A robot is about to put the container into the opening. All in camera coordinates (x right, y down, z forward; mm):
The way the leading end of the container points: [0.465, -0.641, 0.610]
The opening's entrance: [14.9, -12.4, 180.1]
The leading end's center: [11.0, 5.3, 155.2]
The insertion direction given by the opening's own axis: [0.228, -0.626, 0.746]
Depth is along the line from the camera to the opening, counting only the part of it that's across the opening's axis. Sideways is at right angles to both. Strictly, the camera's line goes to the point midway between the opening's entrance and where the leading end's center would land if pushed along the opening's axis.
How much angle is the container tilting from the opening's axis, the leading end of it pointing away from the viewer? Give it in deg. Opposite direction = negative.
-8
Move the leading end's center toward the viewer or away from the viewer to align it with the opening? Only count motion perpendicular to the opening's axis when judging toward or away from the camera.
Away
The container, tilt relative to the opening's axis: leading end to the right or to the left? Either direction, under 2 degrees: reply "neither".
Right
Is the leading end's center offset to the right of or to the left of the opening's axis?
Right
